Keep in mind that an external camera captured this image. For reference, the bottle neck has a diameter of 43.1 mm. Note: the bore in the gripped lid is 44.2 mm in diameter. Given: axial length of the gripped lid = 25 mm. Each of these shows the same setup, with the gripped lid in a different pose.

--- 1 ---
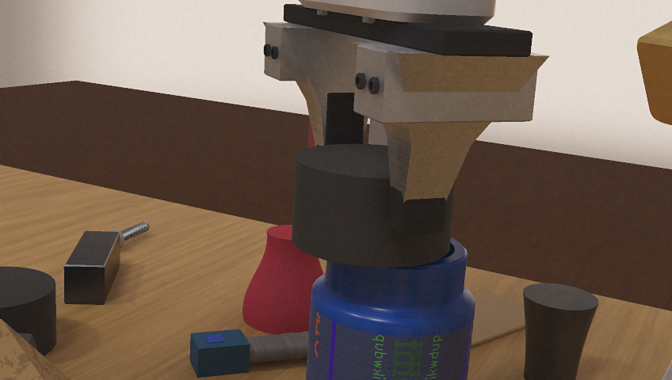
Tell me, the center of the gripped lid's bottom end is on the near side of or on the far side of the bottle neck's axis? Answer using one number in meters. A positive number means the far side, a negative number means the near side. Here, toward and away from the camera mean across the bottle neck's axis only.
-0.004

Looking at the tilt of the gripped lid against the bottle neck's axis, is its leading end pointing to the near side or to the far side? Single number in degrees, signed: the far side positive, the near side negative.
0

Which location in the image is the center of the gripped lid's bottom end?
(370, 241)

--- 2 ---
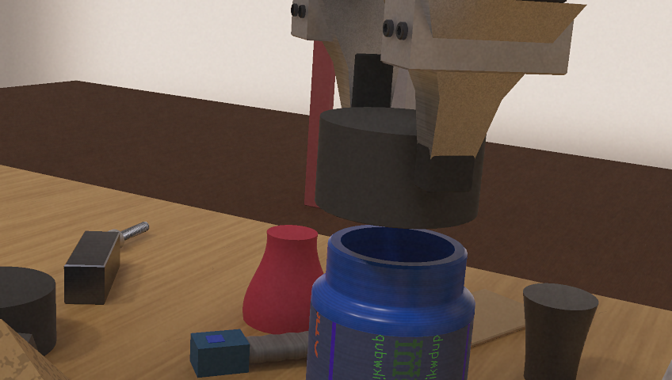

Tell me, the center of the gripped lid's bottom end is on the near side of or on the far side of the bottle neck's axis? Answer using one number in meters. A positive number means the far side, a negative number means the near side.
-0.009

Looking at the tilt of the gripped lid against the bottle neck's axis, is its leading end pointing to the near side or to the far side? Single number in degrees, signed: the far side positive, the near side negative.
0

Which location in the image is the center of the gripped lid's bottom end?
(395, 205)

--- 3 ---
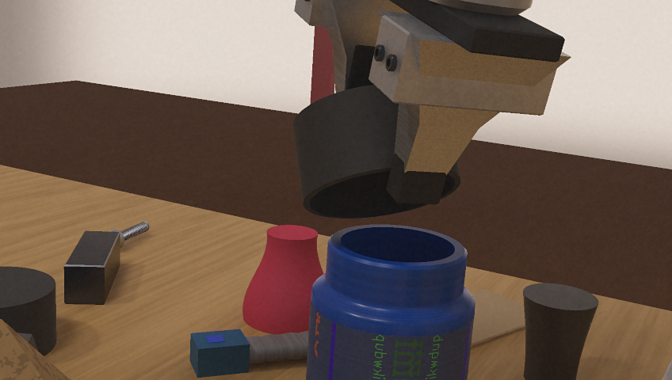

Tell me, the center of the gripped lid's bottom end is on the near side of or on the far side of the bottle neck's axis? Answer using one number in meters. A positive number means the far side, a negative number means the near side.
-0.003

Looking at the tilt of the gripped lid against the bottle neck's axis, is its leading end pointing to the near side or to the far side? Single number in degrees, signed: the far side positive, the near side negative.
-31

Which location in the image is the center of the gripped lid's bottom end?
(382, 194)
